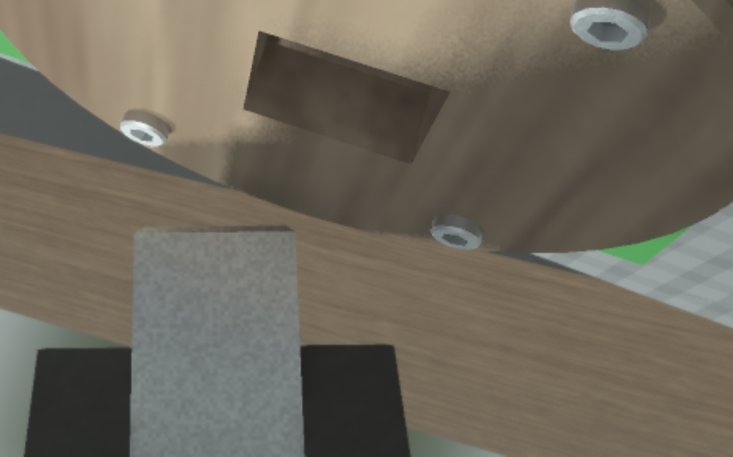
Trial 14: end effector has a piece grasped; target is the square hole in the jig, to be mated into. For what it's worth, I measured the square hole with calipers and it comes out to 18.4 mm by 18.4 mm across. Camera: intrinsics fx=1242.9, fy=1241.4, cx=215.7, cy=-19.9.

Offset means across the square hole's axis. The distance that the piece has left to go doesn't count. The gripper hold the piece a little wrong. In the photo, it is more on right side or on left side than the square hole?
Left side
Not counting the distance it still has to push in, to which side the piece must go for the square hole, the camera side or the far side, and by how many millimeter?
To the camera side, 31.3 mm.
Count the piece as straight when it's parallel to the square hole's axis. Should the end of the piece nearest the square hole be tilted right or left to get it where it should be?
right
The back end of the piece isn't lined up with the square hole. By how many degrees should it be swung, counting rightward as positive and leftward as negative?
-19°
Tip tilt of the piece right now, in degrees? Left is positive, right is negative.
+19°
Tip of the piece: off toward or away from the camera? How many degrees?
Toward, 2°
